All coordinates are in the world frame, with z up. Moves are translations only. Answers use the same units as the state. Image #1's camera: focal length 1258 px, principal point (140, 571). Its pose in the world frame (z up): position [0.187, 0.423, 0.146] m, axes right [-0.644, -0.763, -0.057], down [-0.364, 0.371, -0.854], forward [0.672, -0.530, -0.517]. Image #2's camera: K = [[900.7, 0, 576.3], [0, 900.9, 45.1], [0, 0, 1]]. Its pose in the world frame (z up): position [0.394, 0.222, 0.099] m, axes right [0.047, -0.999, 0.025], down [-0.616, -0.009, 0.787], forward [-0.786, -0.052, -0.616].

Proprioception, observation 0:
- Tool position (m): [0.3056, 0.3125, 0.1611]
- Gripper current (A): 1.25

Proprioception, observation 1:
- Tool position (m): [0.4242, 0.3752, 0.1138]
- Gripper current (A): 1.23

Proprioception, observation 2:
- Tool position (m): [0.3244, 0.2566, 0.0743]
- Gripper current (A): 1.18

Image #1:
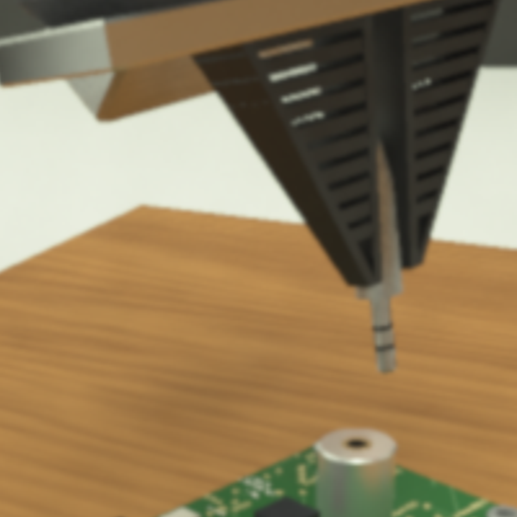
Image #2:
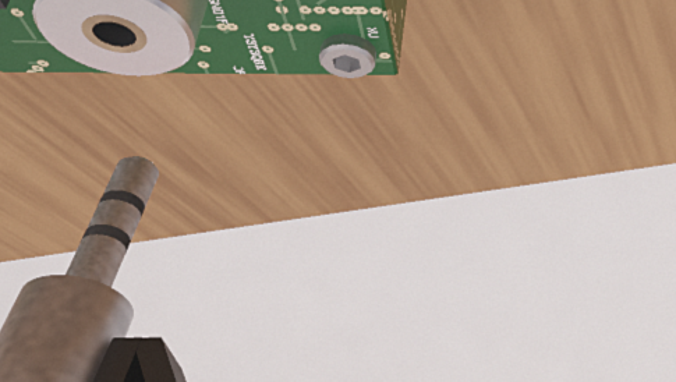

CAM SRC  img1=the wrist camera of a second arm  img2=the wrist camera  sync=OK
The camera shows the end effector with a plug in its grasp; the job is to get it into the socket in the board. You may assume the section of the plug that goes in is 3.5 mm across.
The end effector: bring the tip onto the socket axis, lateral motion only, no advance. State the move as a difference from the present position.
[0.0019, 0.0053, 0.0000]
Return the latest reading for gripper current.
1.18 A
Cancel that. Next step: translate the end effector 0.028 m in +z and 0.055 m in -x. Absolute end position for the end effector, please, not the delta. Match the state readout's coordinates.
[0.2694, 0.2566, 0.1023]
